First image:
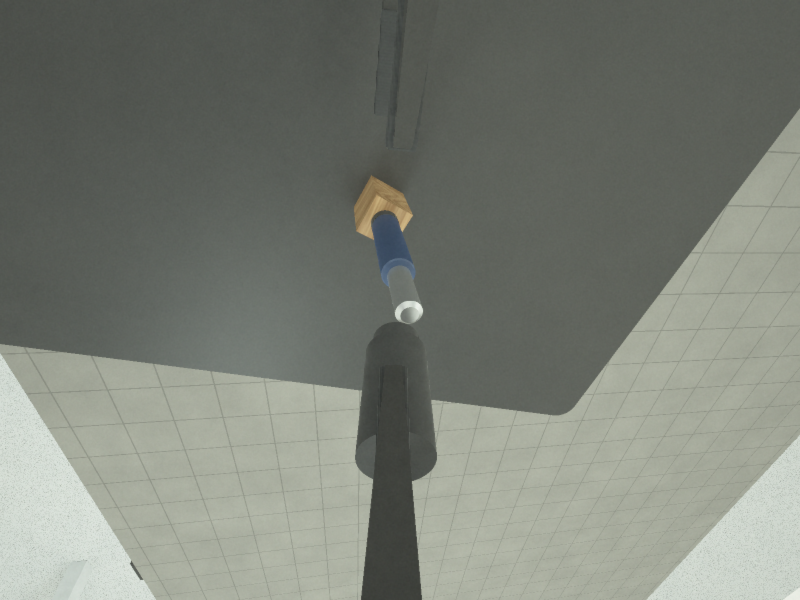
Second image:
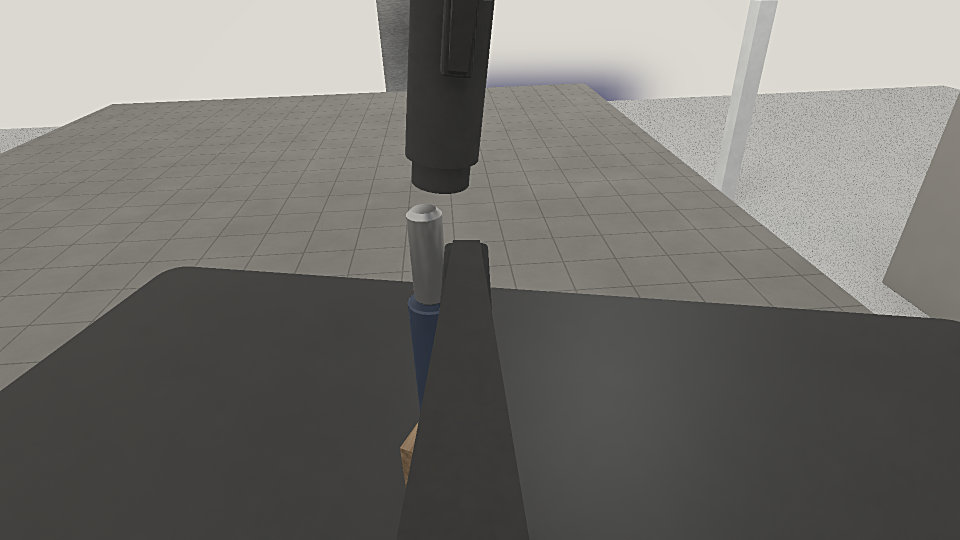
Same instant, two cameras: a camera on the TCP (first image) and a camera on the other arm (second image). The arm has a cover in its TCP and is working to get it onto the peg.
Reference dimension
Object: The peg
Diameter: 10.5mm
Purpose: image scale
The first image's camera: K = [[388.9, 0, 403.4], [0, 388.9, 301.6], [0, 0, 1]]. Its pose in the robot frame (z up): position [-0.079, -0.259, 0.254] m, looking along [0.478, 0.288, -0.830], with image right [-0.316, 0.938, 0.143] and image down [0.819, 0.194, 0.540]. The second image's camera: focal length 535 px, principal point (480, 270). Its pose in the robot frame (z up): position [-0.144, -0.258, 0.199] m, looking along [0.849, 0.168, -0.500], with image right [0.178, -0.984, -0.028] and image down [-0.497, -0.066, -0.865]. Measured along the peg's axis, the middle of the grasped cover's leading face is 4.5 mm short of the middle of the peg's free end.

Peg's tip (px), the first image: (409, 315)
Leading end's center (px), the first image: (396, 340)
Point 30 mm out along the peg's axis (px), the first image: (425, 371)
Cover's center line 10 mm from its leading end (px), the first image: (396, 358)
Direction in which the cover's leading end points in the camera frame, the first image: [-0.02, -0.53, 0.85]
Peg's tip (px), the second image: (423, 208)
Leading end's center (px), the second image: (440, 183)
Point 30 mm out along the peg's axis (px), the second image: (414, 102)
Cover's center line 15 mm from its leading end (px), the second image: (443, 133)
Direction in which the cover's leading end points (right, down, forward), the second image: [-0.10, 0.86, 0.50]
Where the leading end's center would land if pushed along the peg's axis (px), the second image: (441, 197)
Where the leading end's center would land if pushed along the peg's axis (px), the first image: (394, 333)
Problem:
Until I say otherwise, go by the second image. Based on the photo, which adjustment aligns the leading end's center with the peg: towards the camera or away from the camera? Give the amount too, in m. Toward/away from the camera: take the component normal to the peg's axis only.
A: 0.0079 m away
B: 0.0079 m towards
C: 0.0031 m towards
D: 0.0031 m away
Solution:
B
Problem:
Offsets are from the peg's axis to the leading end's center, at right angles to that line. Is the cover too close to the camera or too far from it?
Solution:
Too far
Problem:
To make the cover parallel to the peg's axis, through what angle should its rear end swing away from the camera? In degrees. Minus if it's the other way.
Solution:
1
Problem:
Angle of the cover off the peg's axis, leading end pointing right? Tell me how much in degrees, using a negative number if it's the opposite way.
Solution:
-7
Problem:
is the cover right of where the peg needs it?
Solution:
yes
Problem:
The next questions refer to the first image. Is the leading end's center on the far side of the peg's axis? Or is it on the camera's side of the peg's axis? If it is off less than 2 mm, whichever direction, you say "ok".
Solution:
Far side
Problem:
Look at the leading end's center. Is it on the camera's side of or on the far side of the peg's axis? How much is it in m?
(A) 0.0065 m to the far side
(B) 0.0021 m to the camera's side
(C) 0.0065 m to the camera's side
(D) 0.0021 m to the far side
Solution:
A
